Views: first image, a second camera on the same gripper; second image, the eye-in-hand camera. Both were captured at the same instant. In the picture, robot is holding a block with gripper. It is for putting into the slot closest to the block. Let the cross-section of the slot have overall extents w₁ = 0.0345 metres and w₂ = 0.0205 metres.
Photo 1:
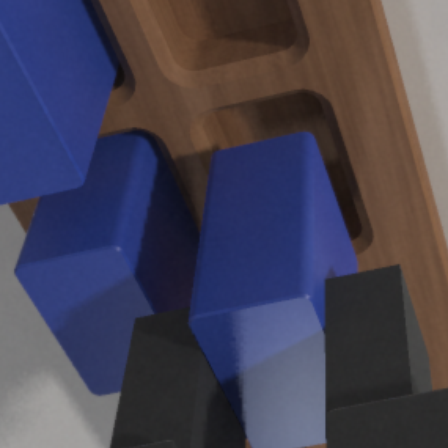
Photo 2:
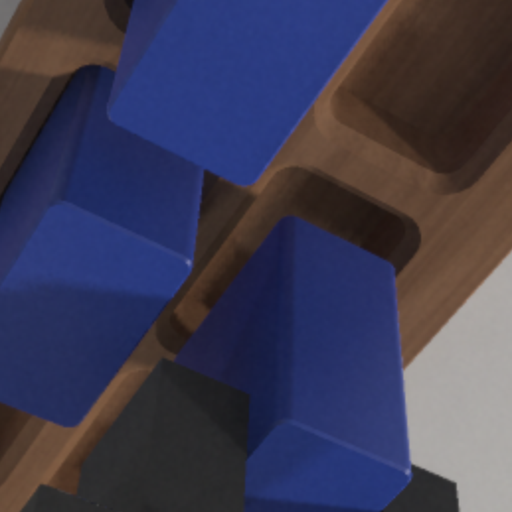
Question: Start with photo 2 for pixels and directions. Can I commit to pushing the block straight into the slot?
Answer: Yes. It's lined up and straight, so push it straight in.
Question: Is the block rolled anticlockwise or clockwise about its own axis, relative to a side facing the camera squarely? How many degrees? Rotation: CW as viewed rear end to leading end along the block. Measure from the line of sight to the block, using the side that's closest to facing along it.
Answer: 30 degrees clockwise
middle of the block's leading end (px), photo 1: (287, 210)
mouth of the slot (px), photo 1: (285, 187)
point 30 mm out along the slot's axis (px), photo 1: (280, 314)
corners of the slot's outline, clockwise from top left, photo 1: (196, 122), (316, 95), (366, 245), (259, 267)
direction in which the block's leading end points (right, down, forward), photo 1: [-0.03, -0.59, 0.80]
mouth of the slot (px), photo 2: (284, 286)
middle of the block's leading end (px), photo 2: (281, 316)
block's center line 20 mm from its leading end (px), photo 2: (278, 422)
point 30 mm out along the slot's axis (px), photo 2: (280, 446)
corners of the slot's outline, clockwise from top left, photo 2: (285, 167), (415, 233), (284, 390), (160, 336)
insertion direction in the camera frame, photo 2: [-0.03, -0.59, 0.80]
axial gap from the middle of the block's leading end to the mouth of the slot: 5.3 mm
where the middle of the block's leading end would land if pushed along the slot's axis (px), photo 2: (282, 291)
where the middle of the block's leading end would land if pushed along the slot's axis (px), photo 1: (288, 191)
